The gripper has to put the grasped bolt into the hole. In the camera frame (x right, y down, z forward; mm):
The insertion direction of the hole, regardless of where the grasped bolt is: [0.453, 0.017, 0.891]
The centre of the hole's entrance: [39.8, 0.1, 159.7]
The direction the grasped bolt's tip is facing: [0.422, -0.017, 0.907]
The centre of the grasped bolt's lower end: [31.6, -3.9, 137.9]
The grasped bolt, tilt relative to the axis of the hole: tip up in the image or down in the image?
up

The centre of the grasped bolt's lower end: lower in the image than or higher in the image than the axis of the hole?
higher

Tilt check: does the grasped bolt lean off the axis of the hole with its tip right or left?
left

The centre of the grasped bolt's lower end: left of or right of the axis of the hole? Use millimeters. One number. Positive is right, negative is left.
3
